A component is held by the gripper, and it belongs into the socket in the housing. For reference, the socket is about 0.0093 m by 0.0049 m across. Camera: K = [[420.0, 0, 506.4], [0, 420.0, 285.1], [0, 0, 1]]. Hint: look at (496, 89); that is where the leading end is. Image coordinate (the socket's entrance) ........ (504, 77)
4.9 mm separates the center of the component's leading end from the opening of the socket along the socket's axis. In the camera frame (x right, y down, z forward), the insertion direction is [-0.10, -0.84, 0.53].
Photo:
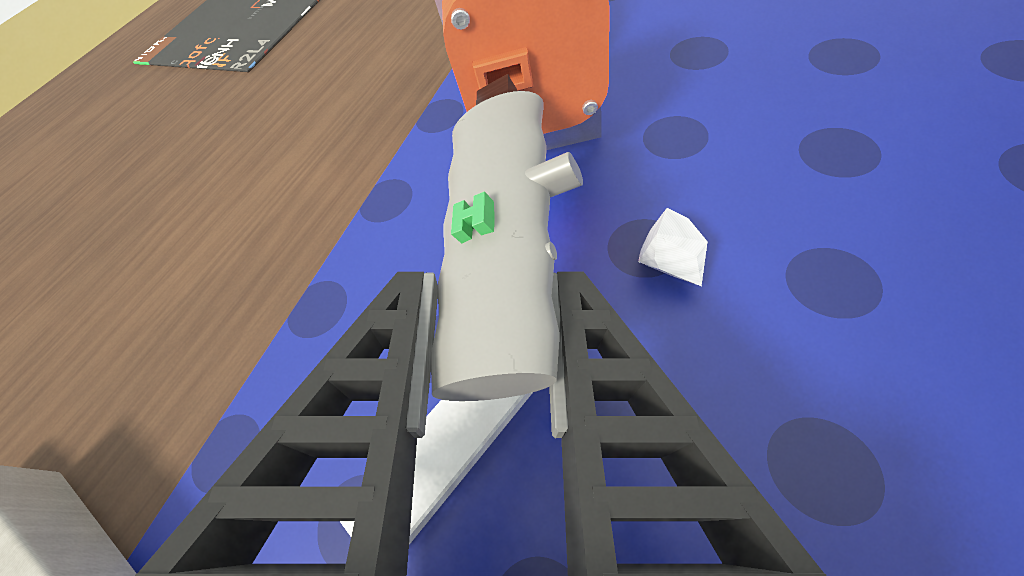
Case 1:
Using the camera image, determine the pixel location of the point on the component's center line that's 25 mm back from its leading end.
(495, 161)
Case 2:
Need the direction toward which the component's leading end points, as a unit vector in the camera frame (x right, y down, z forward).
[0.00, -0.86, 0.51]
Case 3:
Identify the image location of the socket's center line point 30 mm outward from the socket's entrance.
(518, 158)
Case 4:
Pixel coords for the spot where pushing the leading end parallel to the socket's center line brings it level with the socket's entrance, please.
(495, 77)
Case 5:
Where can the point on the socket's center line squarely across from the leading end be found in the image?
(506, 89)
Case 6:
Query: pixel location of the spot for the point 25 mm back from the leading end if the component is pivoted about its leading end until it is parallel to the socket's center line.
(507, 158)
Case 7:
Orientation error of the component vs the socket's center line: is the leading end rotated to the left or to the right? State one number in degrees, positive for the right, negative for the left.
+6
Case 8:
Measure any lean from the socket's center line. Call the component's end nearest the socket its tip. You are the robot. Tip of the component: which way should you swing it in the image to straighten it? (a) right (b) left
b
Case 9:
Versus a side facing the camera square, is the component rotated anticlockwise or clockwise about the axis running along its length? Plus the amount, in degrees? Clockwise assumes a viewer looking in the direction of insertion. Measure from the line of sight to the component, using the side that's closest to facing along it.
32 degrees anticlockwise
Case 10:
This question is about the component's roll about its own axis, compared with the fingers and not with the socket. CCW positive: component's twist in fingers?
+30°
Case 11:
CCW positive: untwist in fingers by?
-30°
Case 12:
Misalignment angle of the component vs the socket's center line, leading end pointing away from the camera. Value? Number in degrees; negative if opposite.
-1
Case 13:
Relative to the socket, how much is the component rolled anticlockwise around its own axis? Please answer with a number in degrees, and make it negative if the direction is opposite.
+19
